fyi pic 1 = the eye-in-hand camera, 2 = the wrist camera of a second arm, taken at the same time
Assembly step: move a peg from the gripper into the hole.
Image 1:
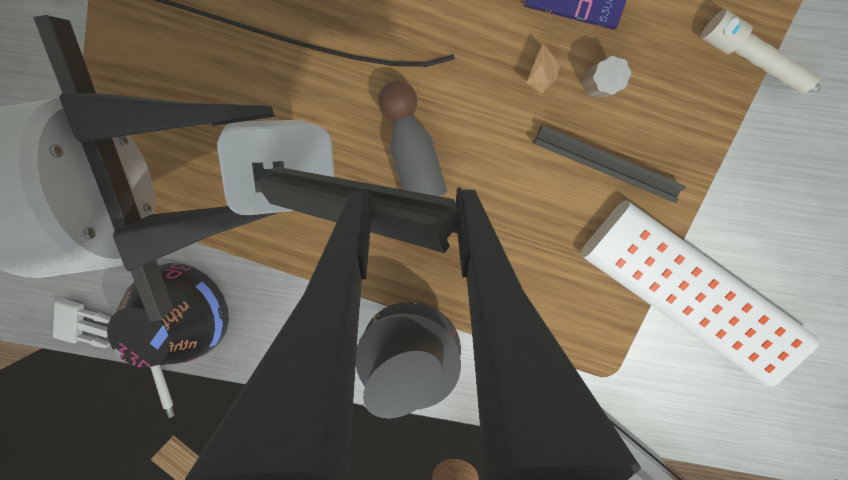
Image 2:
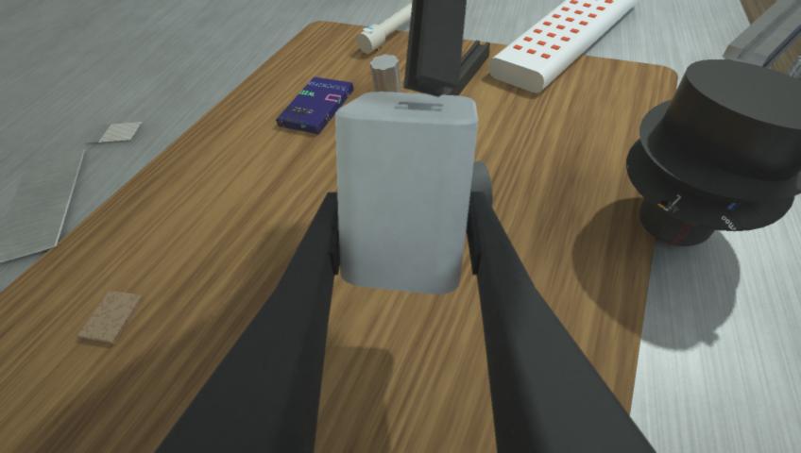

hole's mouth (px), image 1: [269, 176]
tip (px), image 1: [272, 185]
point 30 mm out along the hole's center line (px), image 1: [275, 191]
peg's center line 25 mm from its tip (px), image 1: [312, 194]
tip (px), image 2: [430, 86]
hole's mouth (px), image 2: [419, 106]
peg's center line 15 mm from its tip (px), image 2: [436, 27]
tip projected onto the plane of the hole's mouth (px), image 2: [428, 106]
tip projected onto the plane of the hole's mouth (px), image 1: [271, 182]
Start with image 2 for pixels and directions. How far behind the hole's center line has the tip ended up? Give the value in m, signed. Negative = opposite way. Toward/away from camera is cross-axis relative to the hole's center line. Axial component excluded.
0.000
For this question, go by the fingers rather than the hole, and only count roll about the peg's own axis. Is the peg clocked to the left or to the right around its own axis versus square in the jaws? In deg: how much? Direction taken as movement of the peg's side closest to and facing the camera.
29° right
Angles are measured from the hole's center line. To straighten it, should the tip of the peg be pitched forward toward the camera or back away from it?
The tip should be pitched back away from the camera.
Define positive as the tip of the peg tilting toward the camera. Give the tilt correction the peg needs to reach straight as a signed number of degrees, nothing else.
-27
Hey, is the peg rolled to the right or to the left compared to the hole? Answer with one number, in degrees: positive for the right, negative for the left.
30
